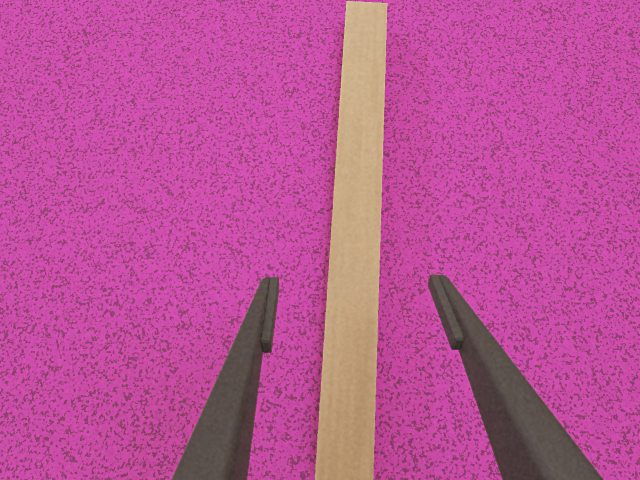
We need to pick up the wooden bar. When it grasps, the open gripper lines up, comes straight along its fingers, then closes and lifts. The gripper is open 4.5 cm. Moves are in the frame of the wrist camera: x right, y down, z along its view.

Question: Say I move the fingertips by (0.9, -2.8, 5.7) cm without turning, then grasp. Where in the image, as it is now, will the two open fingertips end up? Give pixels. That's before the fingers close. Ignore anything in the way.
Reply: (311, 206) and (409, 204)

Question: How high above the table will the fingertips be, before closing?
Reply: 1.5 cm

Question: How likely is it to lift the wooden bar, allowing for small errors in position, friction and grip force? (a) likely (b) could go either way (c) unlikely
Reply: b

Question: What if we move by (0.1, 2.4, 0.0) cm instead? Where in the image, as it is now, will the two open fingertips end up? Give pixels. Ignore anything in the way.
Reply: (282, 360) and (431, 358)

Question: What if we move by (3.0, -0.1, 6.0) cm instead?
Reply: (357, 265) and (453, 264)
